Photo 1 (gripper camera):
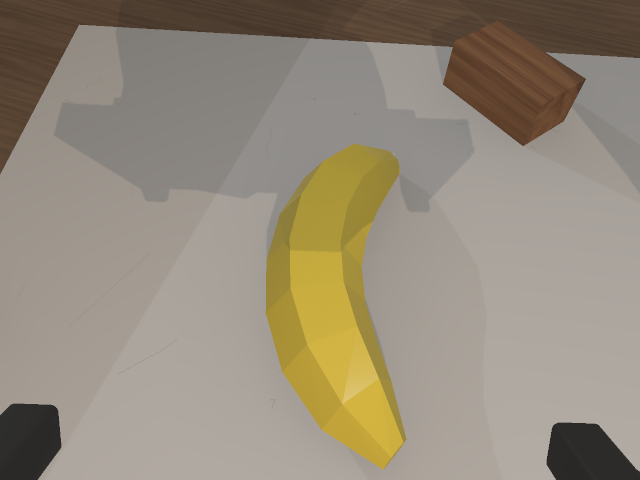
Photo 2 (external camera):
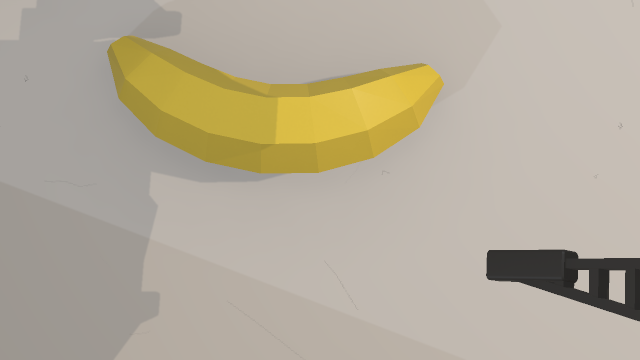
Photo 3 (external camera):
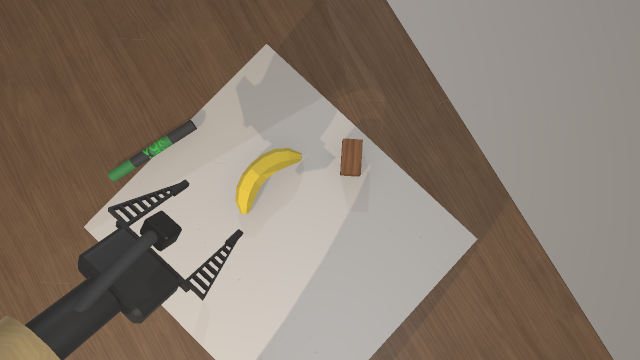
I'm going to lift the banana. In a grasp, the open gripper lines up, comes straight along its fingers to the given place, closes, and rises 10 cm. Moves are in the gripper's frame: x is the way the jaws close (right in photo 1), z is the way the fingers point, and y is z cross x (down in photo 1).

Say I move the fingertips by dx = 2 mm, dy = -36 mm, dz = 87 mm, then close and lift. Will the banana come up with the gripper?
No.

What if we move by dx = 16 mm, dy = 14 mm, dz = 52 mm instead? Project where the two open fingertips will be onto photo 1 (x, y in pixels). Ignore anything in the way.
[211, 362] and [523, 373]

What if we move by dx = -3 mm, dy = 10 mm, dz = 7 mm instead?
[65, 448] and [509, 463]
